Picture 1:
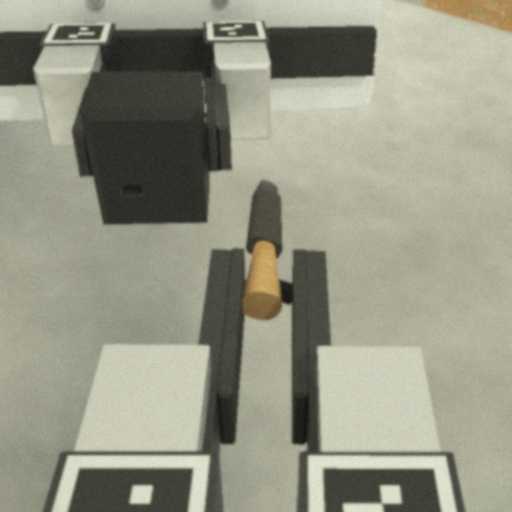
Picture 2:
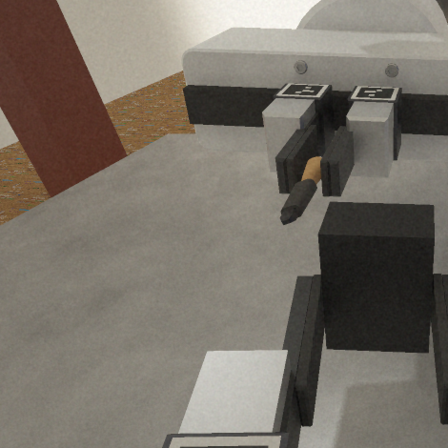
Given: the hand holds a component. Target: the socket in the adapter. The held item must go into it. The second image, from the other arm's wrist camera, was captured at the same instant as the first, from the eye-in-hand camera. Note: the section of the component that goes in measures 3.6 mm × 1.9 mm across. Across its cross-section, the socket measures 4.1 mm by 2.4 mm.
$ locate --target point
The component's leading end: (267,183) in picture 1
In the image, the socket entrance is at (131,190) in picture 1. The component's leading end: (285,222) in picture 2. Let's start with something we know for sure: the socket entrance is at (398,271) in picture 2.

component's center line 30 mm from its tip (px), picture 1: (262,292)
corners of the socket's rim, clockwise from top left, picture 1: (120,186), (140,185), (141,195), (121,195)
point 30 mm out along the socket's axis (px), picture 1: (109,297)
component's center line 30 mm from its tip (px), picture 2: (315,171)
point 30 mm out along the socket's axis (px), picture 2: (403,213)
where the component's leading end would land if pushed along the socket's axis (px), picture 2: (277,239)
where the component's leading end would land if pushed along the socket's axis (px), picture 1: (266,158)
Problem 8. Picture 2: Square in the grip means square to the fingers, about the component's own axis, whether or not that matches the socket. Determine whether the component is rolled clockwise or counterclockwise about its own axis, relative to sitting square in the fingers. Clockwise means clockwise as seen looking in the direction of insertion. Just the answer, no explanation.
clockwise
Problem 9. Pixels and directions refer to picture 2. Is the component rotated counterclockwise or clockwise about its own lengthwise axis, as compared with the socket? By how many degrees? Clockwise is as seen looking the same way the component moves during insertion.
clockwise, 23°
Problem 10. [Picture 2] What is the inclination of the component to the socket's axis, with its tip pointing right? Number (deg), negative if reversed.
-2
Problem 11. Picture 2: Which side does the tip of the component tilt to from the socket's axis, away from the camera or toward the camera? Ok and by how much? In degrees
away, 3°
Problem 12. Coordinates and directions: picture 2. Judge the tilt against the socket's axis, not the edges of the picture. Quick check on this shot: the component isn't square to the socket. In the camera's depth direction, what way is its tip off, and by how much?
Away from the camera, 3°
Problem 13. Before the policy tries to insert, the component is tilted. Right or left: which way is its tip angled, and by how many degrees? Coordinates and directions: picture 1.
Right, 3 degrees
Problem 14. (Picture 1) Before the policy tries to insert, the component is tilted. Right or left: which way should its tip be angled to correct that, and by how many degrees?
Left, 3 degrees
